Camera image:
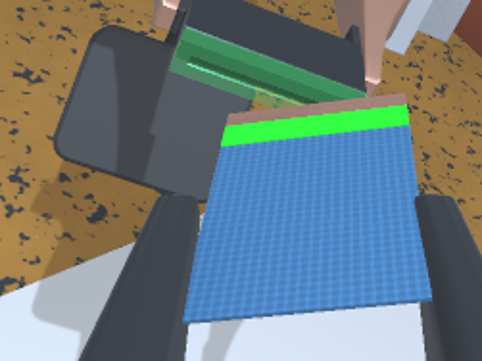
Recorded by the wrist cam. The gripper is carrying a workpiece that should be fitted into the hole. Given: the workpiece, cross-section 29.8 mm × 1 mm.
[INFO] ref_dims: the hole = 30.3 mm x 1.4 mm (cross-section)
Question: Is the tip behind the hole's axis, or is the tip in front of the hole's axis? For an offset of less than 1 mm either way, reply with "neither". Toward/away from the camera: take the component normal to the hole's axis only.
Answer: in front
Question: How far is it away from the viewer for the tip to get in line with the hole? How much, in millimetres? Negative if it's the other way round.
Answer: 2.8
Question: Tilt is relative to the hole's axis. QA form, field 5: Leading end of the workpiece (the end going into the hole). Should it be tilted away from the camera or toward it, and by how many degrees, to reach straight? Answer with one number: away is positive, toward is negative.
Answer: -3°
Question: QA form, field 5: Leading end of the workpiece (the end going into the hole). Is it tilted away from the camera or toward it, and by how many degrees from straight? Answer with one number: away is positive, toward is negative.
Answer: 3°
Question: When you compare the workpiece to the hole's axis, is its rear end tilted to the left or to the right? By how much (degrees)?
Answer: 3 degrees left
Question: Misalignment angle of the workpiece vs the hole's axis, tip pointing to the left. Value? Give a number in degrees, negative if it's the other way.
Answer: -3
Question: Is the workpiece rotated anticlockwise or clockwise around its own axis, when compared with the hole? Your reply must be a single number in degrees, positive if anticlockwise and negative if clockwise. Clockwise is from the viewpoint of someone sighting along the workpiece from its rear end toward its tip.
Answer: 32
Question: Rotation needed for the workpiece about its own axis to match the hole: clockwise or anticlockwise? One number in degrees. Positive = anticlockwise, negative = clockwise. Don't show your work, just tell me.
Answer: -32
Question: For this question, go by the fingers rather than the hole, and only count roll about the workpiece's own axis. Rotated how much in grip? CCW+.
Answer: +9°
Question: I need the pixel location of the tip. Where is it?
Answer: [316, 105]
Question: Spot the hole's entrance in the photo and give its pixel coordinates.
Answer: [270, 89]
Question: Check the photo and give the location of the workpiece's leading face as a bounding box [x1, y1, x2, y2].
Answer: [230, 92, 404, 118]
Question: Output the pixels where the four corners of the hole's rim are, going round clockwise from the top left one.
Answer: [191, 57], [349, 114], [345, 120], [188, 63]
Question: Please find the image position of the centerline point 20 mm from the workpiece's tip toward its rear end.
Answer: [311, 175]
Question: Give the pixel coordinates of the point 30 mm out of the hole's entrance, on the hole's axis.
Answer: [262, 197]
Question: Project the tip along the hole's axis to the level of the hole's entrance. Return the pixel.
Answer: [315, 77]
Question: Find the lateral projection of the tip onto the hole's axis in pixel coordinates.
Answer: [267, 118]
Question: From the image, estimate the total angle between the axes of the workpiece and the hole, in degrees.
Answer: 4
